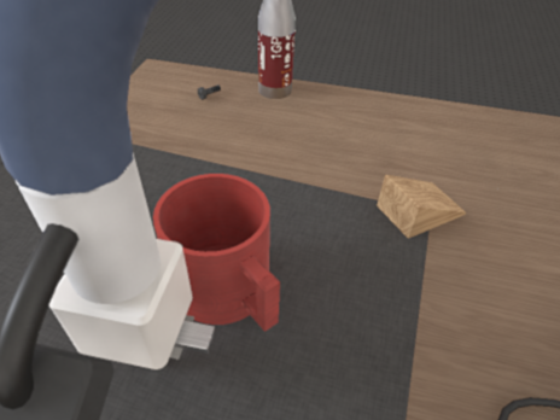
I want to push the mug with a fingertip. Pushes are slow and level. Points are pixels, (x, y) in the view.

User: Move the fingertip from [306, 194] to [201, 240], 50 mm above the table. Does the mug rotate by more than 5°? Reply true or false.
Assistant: true
